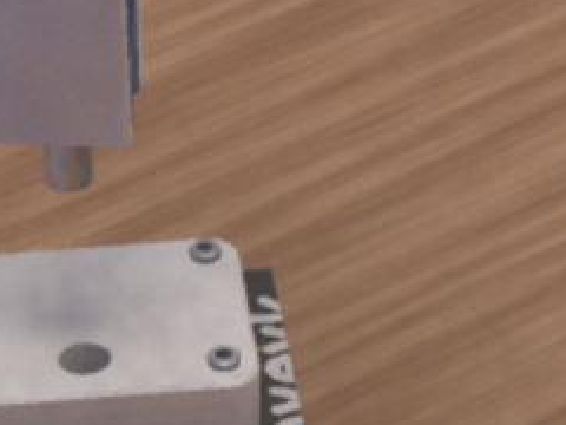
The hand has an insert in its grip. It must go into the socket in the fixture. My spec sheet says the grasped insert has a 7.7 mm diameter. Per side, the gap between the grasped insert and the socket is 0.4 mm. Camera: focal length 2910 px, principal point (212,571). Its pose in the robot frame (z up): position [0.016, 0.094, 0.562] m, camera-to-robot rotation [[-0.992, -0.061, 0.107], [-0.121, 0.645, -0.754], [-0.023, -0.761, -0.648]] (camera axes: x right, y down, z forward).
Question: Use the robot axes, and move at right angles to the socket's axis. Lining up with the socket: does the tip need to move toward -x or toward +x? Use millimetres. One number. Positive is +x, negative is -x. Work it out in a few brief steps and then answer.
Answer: Move to the right ≈ 0.6 mm, along [-0.98, -0.19, 0.00]
Move away from the viewer ≈ -0.1 mm, along [0.19, -0.98, 0.00]
x: 0.6 × -0.98 + -0.1 × 0.19 = -0.6 mm
Final answer: -0.6
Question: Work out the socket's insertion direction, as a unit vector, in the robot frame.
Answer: [0.00, 0.00, -1.00]
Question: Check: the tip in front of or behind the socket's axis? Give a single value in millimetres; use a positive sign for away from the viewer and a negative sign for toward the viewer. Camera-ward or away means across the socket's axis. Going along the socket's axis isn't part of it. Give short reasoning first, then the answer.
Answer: Tip at (69,178), socket at (84,358)
Gap along the axis ≈ 33.4 mm
Pushed straight in, it lands at (80,358)
Its miss has a component of 0.3 px away from the viewer
Scale that way ≈ 3.75 px/mm
Offset = 0.3 / 3.75 = 0.1 mm
Final answer: 0.1
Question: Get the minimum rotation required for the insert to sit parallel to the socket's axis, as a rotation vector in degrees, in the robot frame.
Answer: [0, 0, 0]
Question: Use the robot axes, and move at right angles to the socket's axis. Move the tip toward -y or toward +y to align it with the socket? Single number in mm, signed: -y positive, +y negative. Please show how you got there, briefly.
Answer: Move to the right ≈ 0.6 mm, along [-0.98, -0.19, 0.00]
Move away from the viewer ≈ -0.1 mm, along [0.19, -0.98, 0.00]
y: 0.6 × -0.19 + -0.1 × -0.98 = 0.0 mm
Final answer: 0.0
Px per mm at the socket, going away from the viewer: 3.8
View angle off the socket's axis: 54°
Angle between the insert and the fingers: 0°
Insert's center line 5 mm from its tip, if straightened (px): (67,150)
